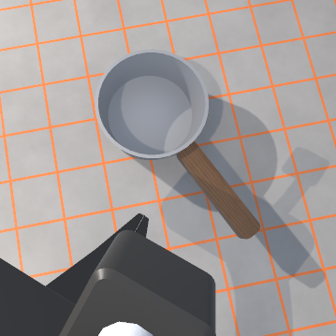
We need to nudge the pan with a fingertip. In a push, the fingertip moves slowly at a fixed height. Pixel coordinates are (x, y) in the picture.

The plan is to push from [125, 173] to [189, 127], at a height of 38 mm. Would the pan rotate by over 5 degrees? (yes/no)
yes
